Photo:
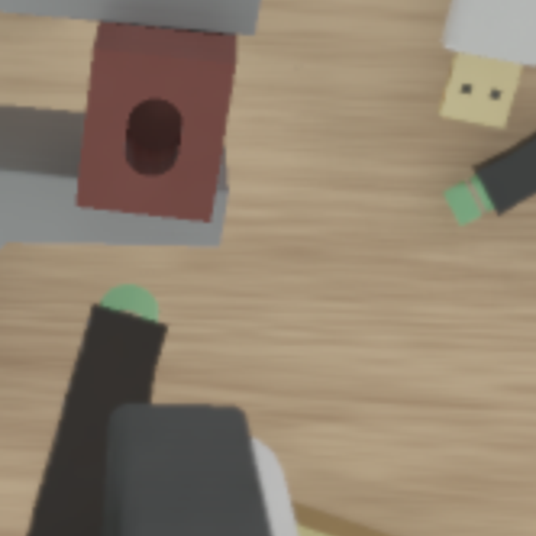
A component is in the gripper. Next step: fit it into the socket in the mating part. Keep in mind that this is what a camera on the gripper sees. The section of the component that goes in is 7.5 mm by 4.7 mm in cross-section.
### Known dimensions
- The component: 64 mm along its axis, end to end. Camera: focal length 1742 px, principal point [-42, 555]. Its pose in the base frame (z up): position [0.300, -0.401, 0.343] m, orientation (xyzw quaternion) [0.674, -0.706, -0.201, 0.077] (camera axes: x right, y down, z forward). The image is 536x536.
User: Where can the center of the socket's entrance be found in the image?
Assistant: [153, 137]
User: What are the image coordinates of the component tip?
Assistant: [124, 323]
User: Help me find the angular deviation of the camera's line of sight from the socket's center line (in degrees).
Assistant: 22.4°
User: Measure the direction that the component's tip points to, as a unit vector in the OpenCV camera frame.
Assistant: [0.20, -0.60, 0.78]
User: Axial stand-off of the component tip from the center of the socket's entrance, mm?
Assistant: 44 mm
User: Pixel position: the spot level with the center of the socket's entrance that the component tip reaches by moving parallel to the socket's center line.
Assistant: [153, 114]
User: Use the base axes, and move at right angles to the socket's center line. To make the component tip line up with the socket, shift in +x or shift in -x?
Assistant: -x
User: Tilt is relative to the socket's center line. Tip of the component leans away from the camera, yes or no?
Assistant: No
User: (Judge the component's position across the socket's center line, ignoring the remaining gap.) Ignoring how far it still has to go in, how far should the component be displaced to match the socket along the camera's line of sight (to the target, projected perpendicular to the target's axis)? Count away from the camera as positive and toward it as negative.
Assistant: +2 mm
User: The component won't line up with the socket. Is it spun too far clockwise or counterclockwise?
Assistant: It's spun 8.6° too far clockwise.
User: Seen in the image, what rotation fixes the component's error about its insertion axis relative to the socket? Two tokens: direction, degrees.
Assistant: anticlockwise 8.6
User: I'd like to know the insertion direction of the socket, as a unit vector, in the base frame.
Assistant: [0.22, 0.00, -0.98]
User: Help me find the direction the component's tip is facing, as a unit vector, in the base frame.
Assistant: [0.24, -0.06, -0.97]
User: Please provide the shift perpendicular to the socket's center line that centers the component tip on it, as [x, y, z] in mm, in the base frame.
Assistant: [-2.4, 0.1, -0.5]
